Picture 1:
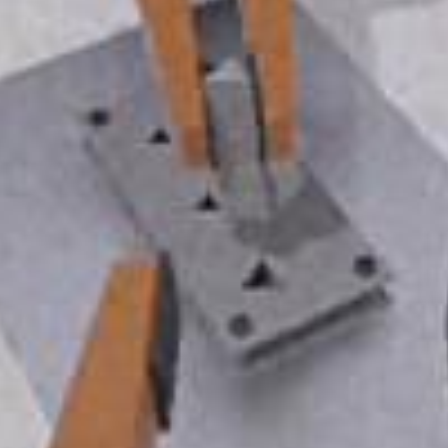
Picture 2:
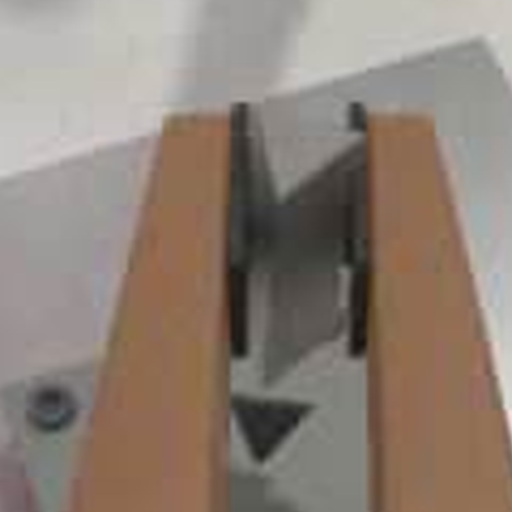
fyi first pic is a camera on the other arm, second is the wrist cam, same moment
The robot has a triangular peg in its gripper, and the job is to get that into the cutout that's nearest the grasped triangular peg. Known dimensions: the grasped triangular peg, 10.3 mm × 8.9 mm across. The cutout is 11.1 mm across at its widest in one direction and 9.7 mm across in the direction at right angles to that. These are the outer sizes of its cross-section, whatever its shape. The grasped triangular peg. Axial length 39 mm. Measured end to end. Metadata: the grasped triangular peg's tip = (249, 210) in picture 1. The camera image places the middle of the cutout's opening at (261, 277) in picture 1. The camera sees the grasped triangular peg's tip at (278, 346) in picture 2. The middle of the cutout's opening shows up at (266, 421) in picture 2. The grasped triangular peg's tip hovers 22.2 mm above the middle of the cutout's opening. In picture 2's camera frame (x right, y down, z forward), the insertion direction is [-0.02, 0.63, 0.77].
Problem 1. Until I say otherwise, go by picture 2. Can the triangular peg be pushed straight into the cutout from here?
No. Swing the triangular peg's top 2.2 degrees left and 5.7 degrees away from the camera, pivoting on its tip. Roll it 8.8 degrees counterclockwise, as seen from its top. Move the triangular peg 1.4 mm left and 2.9 mm away from the camera. Then push it straight in.
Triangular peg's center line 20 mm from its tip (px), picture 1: (239, 143)
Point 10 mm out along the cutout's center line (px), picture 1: (259, 252)
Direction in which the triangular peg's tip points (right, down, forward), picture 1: [0.06, 0.69, 0.72]
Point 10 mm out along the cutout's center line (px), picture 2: (266, 379)
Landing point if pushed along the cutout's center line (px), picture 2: (277, 443)
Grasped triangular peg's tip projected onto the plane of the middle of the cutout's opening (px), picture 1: (254, 269)
